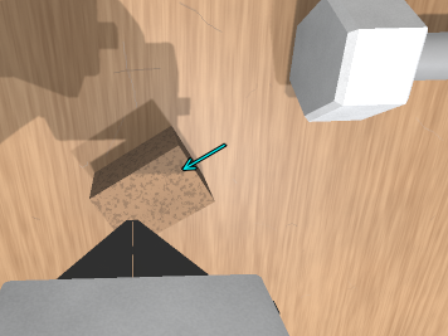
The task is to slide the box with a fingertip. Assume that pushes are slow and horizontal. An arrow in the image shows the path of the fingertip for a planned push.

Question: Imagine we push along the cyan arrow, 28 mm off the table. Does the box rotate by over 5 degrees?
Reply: No
